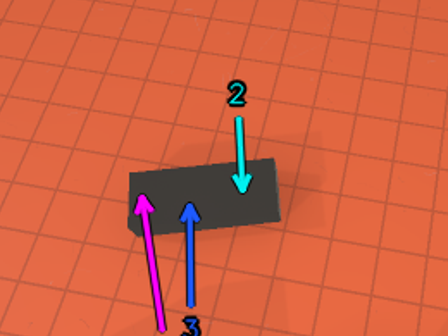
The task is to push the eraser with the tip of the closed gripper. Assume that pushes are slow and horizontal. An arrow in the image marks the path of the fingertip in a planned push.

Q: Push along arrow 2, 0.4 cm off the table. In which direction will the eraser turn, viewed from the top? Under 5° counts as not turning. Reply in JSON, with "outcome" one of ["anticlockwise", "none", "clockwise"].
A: {"outcome": "clockwise"}
